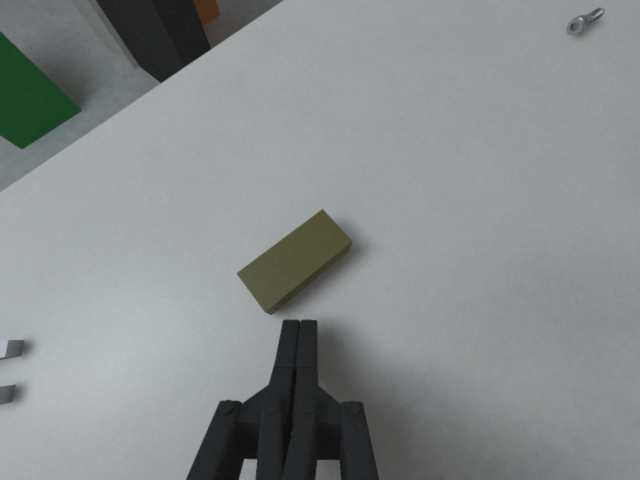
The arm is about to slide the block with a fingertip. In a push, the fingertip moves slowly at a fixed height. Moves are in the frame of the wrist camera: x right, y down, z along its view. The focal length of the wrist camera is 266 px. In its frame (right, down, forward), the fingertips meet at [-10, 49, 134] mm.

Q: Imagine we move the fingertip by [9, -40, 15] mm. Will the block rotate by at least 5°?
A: Yes

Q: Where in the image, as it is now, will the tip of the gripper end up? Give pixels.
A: [319, 256]

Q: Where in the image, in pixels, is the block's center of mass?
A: [297, 261]

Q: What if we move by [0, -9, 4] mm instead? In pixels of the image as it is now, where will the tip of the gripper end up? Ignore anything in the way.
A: [301, 316]

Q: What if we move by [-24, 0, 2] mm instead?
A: [254, 336]
